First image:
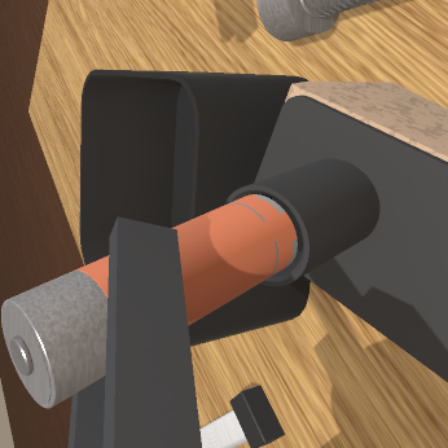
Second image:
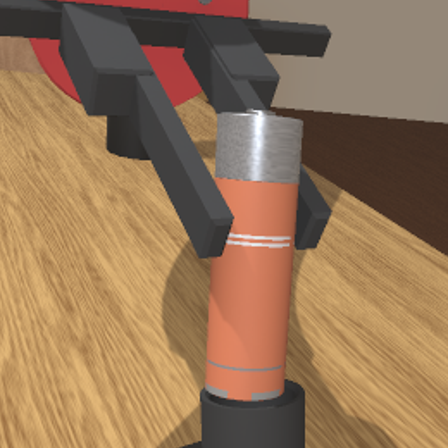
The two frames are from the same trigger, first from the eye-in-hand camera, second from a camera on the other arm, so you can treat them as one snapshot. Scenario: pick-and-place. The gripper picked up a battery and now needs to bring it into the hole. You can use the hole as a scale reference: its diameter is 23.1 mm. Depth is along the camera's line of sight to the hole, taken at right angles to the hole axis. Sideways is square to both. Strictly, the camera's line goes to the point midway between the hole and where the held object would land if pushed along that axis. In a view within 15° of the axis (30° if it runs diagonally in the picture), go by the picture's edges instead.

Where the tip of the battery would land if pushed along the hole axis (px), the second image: (244, 392)
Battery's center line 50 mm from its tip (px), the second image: (255, 199)
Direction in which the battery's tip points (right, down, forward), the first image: [0.79, -0.25, 0.56]
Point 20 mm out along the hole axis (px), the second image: (251, 319)
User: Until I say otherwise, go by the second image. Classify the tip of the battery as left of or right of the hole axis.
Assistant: Left
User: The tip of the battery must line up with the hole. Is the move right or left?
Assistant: Right
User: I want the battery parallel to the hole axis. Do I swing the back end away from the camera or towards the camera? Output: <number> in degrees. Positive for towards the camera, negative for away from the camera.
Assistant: 2
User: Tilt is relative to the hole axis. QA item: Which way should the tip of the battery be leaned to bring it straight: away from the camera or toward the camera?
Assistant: The tip should be leaned 2° away from the camera.
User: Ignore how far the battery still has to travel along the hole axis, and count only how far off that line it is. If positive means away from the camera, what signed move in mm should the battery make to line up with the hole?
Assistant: +0.8 mm
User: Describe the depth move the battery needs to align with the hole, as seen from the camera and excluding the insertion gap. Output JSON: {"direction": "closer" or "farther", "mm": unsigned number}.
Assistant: {"direction": "farther", "mm": 0.8}
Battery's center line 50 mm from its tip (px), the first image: (111, 309)
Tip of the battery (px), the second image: (244, 389)
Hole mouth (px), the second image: (252, 391)
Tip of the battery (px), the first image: (263, 232)
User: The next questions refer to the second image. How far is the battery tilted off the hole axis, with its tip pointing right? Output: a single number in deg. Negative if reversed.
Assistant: -4
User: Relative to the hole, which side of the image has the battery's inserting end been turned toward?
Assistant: Left
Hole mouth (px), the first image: (261, 236)
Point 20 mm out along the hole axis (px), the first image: (212, 258)
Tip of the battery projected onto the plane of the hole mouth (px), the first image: (265, 231)
